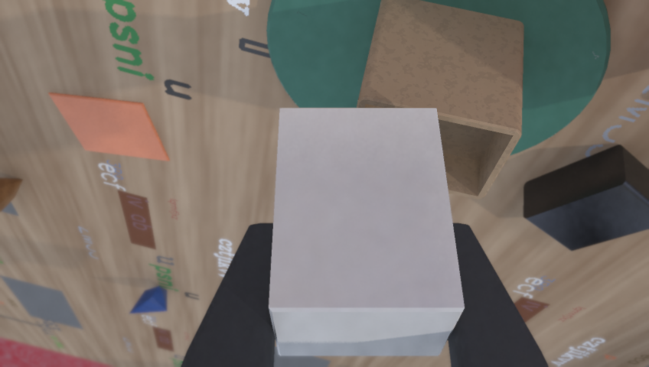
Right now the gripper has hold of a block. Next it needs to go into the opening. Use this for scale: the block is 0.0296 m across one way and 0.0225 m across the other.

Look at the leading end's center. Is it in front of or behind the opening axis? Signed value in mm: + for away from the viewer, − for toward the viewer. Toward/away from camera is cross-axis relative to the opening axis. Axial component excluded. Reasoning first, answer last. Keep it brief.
Leading end at (355, 142), opening at (425, 153)
Gap along the axis ≈ 7.3 mm
Pushed straight in, it lands at (361, 116)
Its miss has a component of 26.2 px toward the viewer
Scale that way ≈ 2.93 px/mm
Offset = 26.2 / 2.93 = 8.9 mm
Answer: -8.9
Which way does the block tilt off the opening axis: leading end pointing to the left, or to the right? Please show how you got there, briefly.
Leading end at (355, 142)
30 mm back along its center line: (360, 277)
If it were straight, that would be at (326, 273)
The difference has a component of 34.3 px to the right
At about 5.66 px/mm, that's 34.3 / 5.66 = 6.1 mm
Its rear end leans asin(6.1 / 30) = 12° that way, so its leading end points to the left
Answer: Left
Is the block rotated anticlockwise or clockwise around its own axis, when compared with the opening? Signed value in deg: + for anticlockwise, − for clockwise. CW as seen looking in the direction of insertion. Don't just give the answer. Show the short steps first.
Across its leading end, its midline runs from (285, 142) to (425, 142)
Matched to the opening, that would run from (285, 138) to (424, 146)
So it's rolled about 5° anticlockwise
Answer: 5
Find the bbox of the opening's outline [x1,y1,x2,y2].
[351, 103, 513, 196]
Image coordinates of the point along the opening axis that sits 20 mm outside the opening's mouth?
(415, 230)
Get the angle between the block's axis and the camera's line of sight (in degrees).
52 deg
